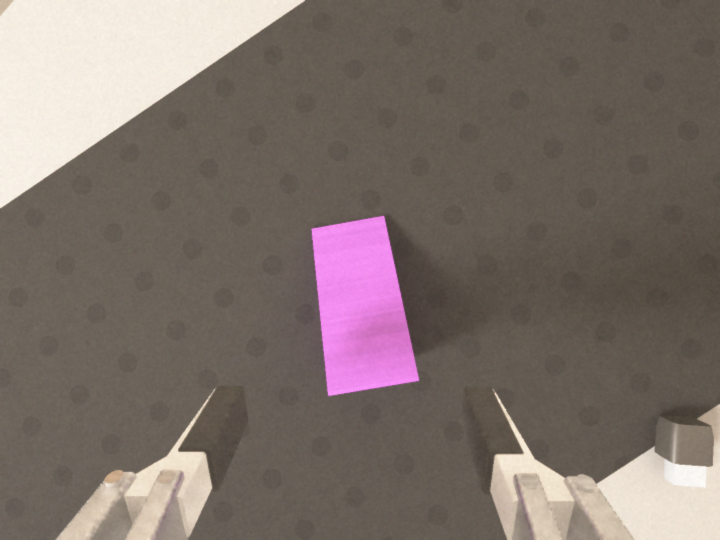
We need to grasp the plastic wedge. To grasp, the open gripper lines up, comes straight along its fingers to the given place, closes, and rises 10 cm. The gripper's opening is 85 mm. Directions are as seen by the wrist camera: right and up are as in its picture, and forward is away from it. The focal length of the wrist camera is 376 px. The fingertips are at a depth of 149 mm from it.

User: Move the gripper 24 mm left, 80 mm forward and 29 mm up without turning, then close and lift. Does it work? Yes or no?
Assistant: No

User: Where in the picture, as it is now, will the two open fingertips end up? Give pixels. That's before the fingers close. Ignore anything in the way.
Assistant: [247, 311] and [386, 310]
